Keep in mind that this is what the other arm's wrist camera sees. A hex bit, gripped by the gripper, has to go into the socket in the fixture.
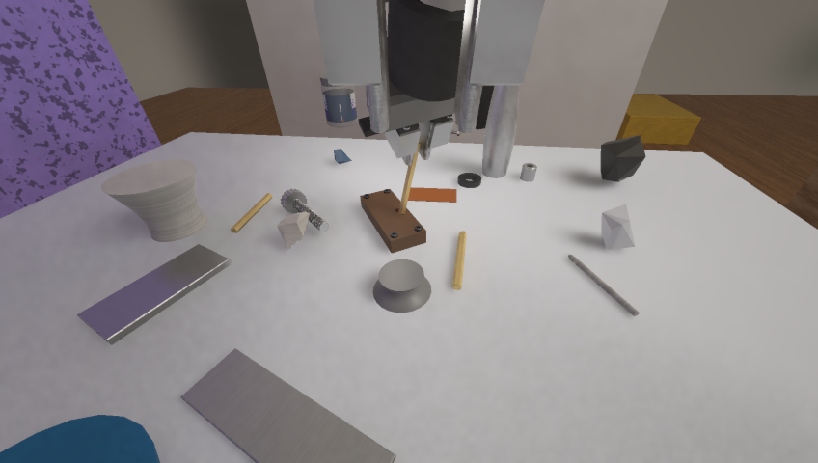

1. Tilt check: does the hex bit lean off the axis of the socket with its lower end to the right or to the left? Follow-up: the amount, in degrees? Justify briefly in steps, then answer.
Lower end at (401, 213)
50 mm back along its center line: (412, 162)
If it were straight, that would be at (399, 163)
The difference has a component of 13.4 px to the right
At about 1.17 px/mm, that's 13.4 / 1.17 = 11.5 mm
Its top leans asin(11.5 / 50) = 13° that way, so its lower end points to the left
So: left, 13°

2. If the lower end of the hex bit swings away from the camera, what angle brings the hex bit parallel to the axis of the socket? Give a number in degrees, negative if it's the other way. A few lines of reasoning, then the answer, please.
If it were straight, the hex bit would be seen about 57° from end-on
It's seen about 63° from end-on
Its top leans 63 - 57 = 6° further from the camera, so its lower end points nearer to the camera
So: 6

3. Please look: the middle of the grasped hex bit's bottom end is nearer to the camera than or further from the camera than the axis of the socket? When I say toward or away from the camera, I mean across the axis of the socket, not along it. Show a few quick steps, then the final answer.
Lower end at (401, 213), socket at (398, 210)
Gap along the axis ≈ 0.9 mm
Pushed straight in, it lands at (401, 213)
Its miss has a component of 3.6 px nearer to the camera
Scale that way ≈ 0.57 px/mm
Offset = 3.6 / 0.57 = 6.3 mm
So: nearer

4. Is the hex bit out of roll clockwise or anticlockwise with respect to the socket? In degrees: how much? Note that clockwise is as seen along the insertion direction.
Unclear from this view: somewhere between 23° clockwise and 36° anticlockwise. I'd look again from closer, or from another side.
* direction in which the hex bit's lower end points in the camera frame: [-0.20, 0.84, 0.50]
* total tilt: 14°
